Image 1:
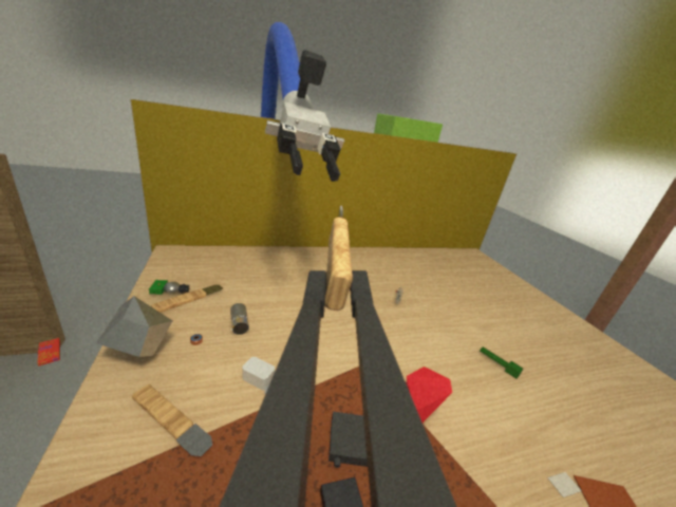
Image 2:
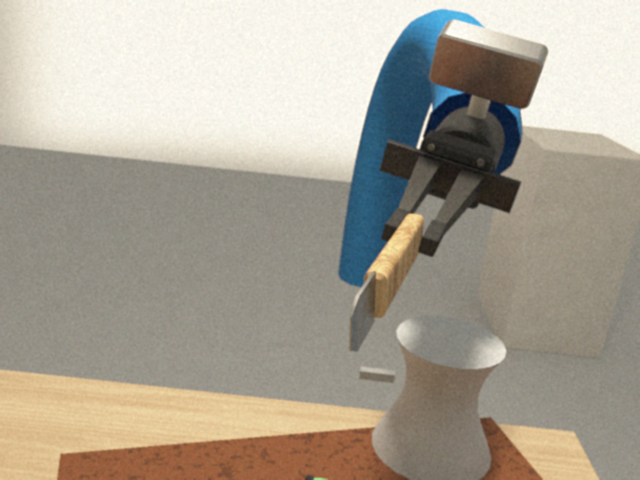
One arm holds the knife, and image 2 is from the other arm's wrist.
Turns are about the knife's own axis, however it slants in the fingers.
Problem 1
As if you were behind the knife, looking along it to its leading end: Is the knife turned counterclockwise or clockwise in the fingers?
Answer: clockwise
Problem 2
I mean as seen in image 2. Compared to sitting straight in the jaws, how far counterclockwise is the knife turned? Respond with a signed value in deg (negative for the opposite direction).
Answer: 13
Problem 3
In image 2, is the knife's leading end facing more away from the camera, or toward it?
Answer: toward
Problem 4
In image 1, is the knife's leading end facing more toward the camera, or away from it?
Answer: away
